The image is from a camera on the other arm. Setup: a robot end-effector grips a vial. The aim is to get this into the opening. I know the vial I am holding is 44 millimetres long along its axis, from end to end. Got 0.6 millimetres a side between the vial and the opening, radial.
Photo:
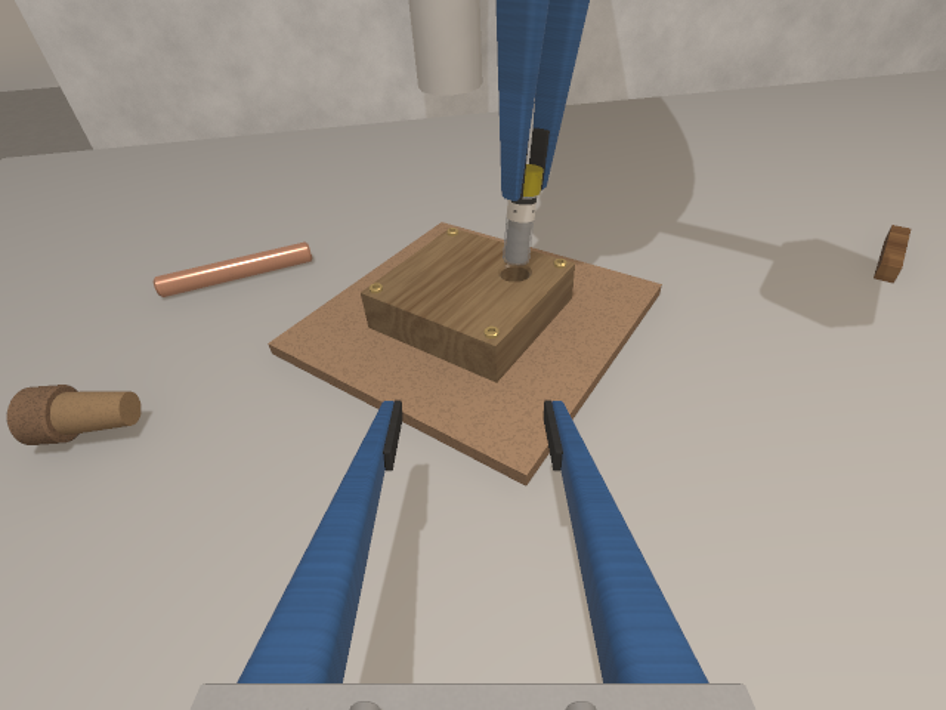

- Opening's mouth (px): (514, 272)
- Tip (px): (515, 260)
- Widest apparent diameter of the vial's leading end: 24 px
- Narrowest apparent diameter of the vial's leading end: 9 px
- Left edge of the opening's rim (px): (500, 272)
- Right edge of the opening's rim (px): (529, 272)
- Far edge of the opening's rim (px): (514, 264)
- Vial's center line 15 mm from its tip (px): (518, 231)
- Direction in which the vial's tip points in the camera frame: [-0.05, 0.83, 0.55]
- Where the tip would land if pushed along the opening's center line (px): (515, 267)
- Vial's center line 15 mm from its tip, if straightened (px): (515, 233)
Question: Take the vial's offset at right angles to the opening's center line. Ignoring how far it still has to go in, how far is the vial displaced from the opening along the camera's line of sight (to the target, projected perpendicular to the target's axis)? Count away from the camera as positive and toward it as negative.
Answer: +4.7 mm
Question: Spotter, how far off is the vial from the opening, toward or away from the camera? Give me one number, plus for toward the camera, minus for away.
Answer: -4.7 mm
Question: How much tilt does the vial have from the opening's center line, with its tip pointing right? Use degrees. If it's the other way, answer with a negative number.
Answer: -6
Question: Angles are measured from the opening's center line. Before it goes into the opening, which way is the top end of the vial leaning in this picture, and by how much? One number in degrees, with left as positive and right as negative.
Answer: -6°
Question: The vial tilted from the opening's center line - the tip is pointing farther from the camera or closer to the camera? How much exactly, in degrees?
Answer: 9° closer
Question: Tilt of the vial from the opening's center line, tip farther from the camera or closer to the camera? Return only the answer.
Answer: Closer
